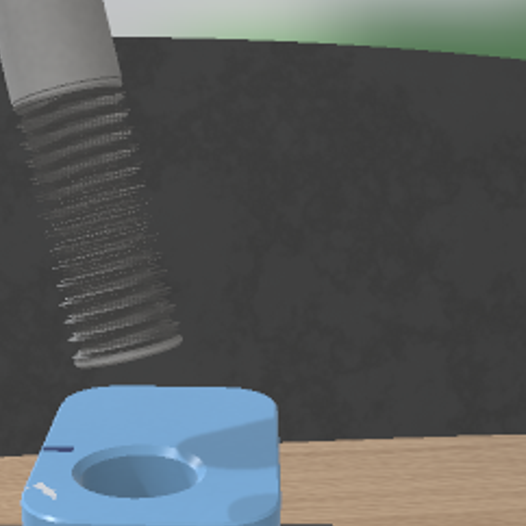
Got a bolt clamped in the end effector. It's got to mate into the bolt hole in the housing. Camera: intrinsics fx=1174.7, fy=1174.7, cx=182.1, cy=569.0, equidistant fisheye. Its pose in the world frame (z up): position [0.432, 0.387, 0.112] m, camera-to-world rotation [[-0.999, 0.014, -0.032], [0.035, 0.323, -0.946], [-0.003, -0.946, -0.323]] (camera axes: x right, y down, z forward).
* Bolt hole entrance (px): (138, 470)
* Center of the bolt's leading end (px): (129, 354)
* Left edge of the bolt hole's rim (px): (80, 471)
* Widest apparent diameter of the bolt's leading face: 110 px
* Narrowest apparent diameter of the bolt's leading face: 11 px
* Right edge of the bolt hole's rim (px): (197, 468)
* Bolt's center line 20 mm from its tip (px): (76, 132)
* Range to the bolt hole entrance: 10.5 cm
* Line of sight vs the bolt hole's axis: 67 degrees
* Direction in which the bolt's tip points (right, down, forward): [0.22, 0.93, 0.29]
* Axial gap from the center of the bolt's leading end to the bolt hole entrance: 10.2 mm
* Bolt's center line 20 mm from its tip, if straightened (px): (125, 127)
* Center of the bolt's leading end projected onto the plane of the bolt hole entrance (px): (132, 461)

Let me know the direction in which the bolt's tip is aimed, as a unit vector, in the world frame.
[-0.22, 0.04, -0.98]

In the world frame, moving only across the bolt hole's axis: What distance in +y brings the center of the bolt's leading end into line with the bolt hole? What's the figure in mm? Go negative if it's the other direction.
1.9

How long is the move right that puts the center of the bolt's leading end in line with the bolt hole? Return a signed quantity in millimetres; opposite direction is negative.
0.6

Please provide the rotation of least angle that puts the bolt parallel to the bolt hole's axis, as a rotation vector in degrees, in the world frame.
[-11, -12, 2]

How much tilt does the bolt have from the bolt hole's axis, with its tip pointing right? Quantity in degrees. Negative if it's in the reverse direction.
12

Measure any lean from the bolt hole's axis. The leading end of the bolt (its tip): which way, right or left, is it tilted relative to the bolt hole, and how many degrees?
Right, 12°

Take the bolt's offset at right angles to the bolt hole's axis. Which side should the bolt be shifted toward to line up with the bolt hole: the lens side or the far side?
the lens side

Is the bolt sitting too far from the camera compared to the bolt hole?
Yes

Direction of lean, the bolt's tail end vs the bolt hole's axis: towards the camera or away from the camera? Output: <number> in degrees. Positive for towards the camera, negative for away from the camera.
-12

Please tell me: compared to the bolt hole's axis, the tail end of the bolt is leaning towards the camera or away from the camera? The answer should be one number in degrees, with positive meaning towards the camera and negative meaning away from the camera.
-12
